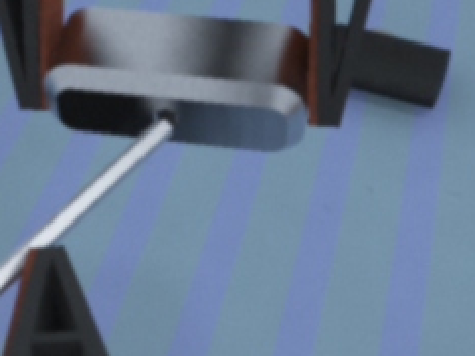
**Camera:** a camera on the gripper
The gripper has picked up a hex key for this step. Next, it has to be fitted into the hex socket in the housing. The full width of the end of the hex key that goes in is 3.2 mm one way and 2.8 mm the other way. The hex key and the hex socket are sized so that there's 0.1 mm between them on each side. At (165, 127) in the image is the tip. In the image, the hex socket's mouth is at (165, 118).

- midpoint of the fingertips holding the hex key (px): (0, 284)
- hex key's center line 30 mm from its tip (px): (26, 255)
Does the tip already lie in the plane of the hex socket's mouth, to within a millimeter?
yes
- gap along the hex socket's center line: 0.07 cm
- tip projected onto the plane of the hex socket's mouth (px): (165, 123)
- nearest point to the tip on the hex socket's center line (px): (164, 121)
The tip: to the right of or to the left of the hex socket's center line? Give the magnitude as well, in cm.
right, 0.02 cm
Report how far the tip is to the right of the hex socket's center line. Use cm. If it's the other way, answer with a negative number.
0.02
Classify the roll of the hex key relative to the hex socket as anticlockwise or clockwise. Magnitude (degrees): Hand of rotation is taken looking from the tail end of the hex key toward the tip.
Can't tell exactly from this view: somewhere between 26 deg clockwise and 7 deg anticlockwise. A closer look or another angle would help.
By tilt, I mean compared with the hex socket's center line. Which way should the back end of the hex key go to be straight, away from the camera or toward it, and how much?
Toward the camera, 5 degrees.
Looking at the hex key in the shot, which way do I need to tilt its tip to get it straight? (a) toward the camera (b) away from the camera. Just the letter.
b
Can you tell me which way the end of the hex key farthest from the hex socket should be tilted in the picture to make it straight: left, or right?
Right
